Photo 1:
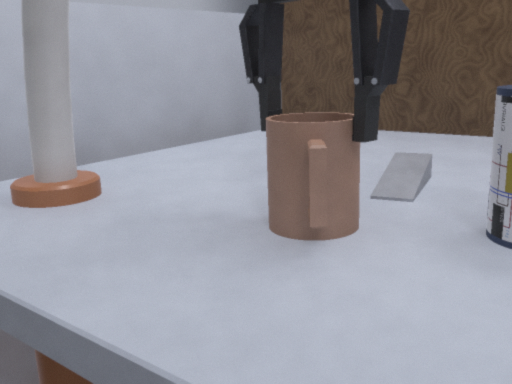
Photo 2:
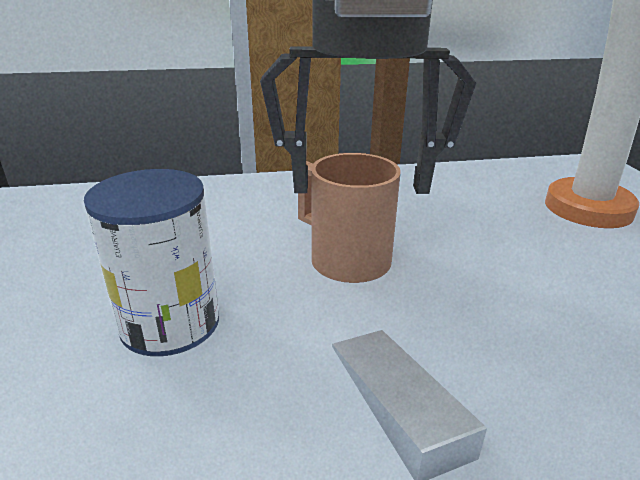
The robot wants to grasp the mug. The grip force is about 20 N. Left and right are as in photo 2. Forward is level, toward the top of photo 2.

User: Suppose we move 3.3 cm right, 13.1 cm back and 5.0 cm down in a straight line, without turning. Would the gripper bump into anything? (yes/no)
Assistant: no
